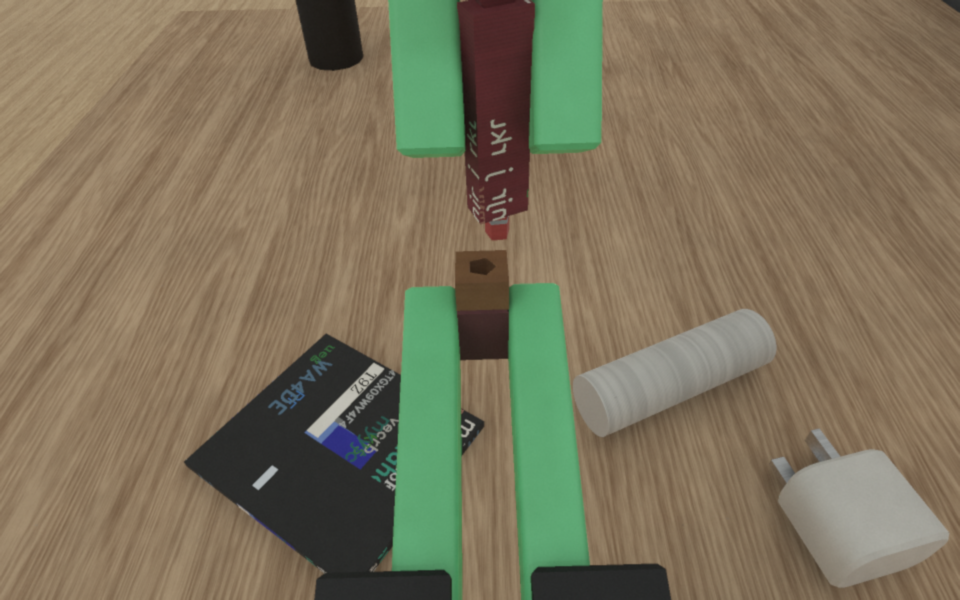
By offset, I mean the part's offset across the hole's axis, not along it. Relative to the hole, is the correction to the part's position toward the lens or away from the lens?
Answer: Toward the lens
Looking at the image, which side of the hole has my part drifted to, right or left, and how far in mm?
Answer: Right, 3.6 mm
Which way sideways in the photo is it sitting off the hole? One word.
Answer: right
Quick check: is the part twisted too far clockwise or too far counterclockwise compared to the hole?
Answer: counterclockwise
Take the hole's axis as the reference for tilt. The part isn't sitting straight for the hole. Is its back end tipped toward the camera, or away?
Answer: Toward
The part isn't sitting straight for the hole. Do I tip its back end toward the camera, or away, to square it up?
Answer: Away
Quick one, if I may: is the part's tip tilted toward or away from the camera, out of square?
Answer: Away
